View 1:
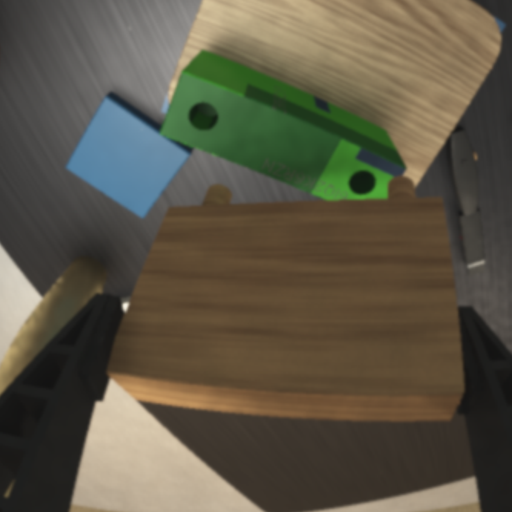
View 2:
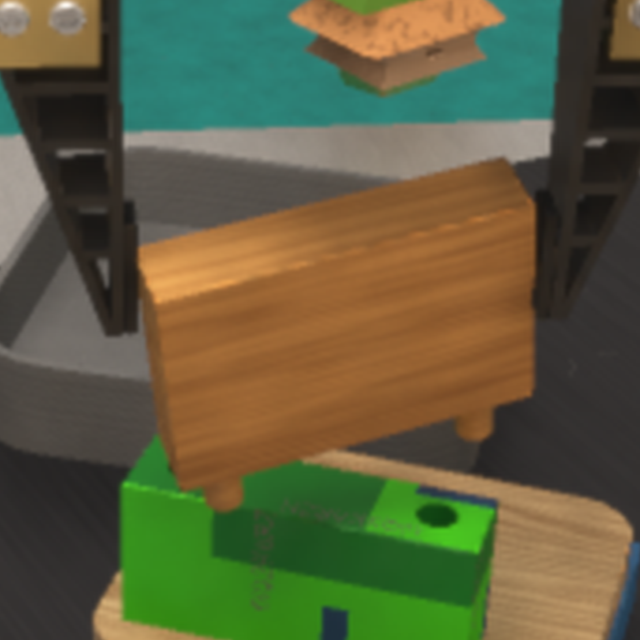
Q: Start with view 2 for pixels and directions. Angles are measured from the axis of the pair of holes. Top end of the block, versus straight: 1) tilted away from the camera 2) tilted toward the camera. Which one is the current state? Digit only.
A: 2
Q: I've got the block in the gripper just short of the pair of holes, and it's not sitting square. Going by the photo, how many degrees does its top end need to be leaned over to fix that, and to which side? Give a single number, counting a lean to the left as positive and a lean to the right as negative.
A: -5.2°
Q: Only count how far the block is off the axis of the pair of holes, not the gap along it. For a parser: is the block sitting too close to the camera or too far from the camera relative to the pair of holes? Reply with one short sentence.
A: It is too close to the camera.
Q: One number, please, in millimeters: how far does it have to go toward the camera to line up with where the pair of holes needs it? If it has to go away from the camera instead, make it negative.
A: -5.2 mm
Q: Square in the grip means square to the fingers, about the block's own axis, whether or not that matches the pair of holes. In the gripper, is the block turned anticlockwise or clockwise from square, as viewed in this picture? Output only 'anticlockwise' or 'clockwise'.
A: anticlockwise
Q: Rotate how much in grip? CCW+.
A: -11.6°
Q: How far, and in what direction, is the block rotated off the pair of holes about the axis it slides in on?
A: 34.2 degrees counterclockwise
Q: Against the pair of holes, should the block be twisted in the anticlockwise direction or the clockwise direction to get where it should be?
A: clockwise
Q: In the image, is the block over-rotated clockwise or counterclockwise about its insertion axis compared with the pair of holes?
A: counterclockwise
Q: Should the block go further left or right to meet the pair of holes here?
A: left
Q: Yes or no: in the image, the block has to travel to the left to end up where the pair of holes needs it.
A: Yes
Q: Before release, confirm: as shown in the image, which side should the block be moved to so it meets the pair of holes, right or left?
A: Left
